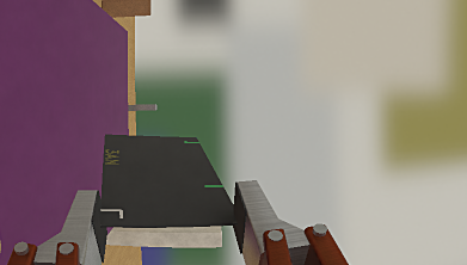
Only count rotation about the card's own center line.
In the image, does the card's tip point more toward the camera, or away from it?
away
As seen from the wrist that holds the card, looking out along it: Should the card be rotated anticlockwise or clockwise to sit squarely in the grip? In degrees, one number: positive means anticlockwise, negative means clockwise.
8
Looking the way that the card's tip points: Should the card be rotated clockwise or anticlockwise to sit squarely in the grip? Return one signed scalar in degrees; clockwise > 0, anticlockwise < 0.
-8
